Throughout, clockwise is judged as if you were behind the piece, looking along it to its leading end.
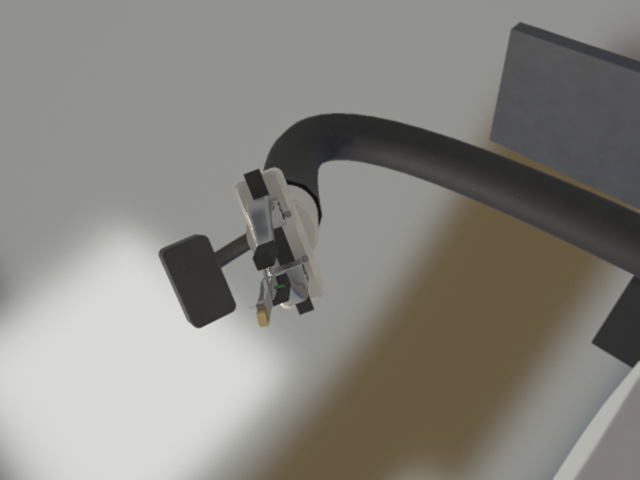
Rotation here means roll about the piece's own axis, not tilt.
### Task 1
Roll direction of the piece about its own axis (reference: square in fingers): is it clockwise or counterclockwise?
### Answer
Counterclockwise
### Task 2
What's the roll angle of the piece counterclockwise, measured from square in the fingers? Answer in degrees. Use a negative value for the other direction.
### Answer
+9
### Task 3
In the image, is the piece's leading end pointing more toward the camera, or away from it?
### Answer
Toward
